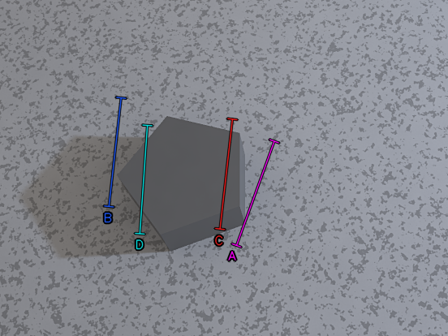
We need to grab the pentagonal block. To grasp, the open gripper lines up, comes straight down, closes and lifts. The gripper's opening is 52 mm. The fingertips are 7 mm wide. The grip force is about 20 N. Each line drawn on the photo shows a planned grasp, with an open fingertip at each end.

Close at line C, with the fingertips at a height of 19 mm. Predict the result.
It's held firmly, and lifts cleanly.
